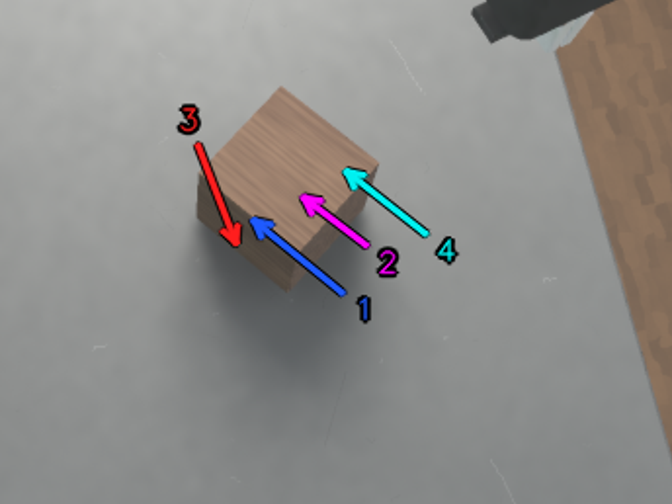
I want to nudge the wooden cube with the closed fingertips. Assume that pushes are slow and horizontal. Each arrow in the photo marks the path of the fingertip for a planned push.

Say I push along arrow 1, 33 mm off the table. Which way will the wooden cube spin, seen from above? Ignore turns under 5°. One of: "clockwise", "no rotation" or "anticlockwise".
clockwise
